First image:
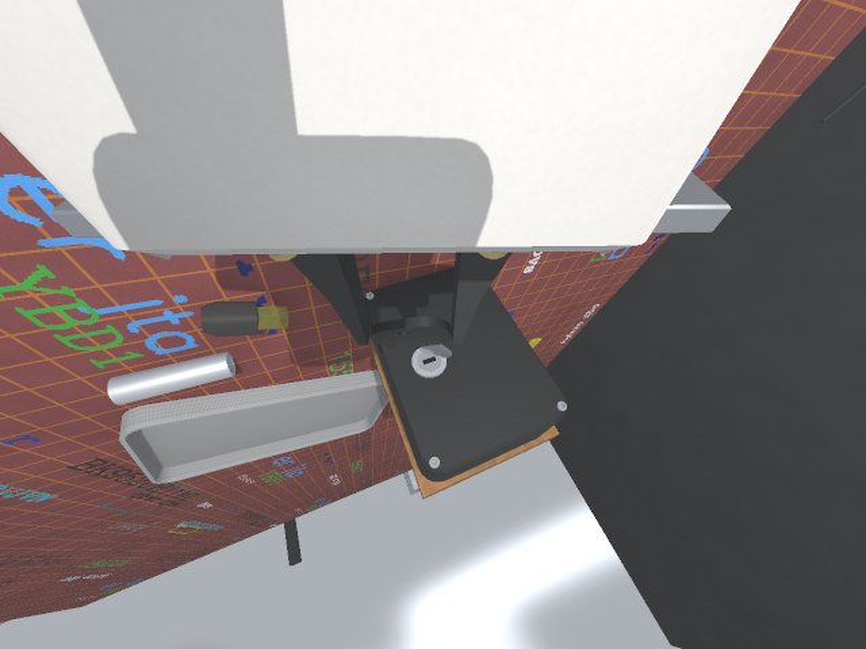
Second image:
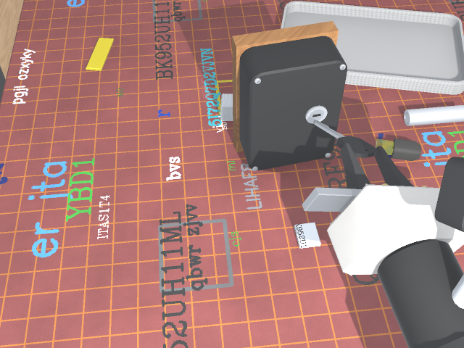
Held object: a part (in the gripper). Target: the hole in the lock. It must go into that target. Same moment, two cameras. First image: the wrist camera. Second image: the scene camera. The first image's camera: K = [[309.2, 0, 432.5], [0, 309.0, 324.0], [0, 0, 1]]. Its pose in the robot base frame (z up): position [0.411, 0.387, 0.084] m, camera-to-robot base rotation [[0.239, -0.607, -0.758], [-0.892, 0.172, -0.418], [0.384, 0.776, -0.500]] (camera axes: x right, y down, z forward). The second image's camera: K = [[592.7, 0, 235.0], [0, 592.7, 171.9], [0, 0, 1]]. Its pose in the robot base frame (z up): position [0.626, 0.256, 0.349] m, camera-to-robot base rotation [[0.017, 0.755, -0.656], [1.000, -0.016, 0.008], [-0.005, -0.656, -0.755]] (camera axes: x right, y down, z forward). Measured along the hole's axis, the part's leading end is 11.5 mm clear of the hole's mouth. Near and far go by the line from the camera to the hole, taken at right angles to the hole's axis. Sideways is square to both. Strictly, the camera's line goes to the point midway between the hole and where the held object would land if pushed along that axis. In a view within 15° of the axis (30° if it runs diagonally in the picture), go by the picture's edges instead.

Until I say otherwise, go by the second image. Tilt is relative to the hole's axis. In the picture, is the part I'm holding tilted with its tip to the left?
Yes

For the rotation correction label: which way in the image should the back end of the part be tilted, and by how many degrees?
Left, 26°

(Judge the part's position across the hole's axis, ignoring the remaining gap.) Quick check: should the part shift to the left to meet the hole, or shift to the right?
It should shift to the right.

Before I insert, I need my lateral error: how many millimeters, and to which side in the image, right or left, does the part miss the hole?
3.5 mm, left

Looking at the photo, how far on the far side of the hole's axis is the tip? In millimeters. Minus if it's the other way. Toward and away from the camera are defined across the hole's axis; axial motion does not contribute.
-7.9

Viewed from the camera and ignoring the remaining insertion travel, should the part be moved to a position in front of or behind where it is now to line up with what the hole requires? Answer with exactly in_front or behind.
behind

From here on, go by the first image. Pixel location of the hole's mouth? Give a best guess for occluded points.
[429, 360]

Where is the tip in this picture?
[446, 355]

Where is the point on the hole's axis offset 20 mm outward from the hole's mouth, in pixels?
[430, 340]

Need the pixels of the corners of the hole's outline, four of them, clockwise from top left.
[422, 360], [434, 356], [436, 360], [423, 364]

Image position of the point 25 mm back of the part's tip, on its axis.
[430, 345]

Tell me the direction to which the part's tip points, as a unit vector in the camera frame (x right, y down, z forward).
[0.31, 0.26, 0.92]

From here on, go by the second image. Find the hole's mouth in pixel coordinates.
[316, 115]

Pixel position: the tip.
[314, 121]

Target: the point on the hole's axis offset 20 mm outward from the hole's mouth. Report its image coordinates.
[325, 132]

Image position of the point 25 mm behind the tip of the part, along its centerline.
[337, 135]

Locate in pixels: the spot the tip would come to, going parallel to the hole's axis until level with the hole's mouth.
[309, 111]

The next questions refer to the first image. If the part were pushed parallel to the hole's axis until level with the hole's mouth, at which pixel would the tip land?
[445, 366]
